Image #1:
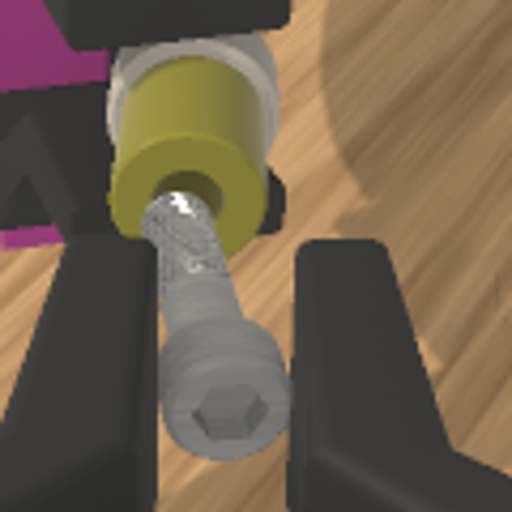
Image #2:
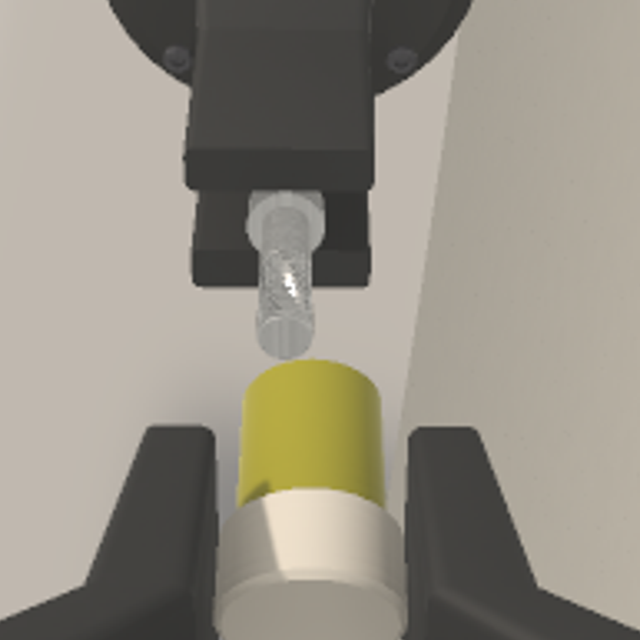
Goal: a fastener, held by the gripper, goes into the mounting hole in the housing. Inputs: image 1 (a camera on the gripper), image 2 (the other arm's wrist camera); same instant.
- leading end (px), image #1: (175, 221)
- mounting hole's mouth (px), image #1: (187, 202)
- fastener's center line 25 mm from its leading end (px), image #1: (223, 387)
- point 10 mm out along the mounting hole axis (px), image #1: (184, 259)
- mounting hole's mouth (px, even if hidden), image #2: (312, 403)
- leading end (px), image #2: (285, 338)
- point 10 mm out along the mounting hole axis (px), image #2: (312, 333)
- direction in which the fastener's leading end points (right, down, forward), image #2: [0.00, 0.40, -0.92]
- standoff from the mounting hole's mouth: 8.5 mm
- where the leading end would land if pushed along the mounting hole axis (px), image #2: (283, 398)
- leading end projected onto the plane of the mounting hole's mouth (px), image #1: (179, 174)
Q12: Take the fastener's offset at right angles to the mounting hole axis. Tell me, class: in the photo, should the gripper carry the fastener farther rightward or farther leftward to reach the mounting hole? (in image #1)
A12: It should carry it farther rightward.
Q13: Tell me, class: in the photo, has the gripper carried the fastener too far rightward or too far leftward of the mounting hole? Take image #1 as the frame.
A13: It has carried it too far leftward.
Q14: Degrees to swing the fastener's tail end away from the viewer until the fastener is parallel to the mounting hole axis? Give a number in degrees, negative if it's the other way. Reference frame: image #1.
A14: 1
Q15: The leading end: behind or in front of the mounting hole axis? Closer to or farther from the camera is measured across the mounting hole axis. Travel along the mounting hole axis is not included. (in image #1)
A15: in front
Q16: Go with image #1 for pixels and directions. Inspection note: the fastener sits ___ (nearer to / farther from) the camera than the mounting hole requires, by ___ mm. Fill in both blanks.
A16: Nearer to, 2.8 mm
